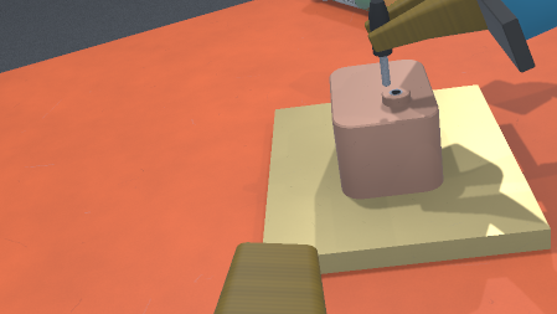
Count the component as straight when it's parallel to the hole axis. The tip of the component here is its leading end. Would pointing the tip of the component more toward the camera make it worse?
No
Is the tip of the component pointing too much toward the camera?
No
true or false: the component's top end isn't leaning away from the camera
true
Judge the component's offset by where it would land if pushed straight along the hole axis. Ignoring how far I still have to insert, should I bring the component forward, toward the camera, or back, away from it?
I should bring it back.
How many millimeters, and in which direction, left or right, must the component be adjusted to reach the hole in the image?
4 mm, right
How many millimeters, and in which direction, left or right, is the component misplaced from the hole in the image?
4 mm, left
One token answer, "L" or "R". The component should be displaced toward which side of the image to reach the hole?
R
